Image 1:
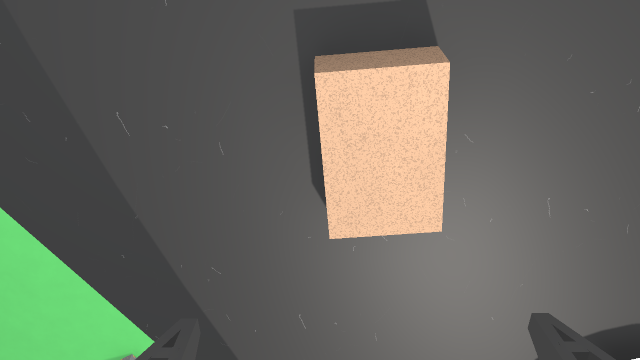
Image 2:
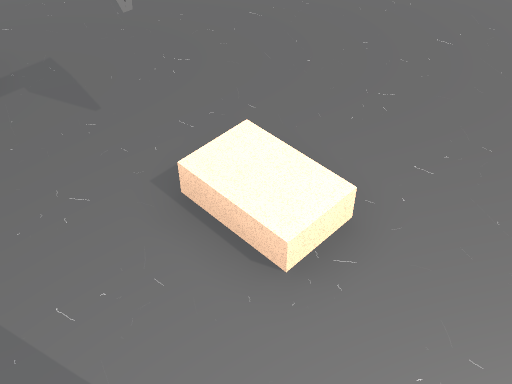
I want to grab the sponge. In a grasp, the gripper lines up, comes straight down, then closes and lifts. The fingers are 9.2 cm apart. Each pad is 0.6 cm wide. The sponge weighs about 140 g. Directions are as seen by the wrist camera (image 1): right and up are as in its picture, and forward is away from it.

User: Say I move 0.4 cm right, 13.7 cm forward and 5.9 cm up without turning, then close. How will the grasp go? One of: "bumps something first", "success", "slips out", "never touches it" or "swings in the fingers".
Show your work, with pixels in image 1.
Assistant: Open fingertips: [265, 147] and [431, 144]
Their height above the table: 1.1 cm
Way in: a finger hits the sponge at [444, 162].
Answer: bumps something first

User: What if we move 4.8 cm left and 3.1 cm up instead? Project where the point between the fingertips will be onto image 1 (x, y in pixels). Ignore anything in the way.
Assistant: [192, 210]

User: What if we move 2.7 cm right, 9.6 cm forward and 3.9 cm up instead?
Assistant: [403, 181]

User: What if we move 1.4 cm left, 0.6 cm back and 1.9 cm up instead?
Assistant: [311, 257]

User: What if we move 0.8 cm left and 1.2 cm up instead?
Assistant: [335, 281]

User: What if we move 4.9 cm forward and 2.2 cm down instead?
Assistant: [352, 343]
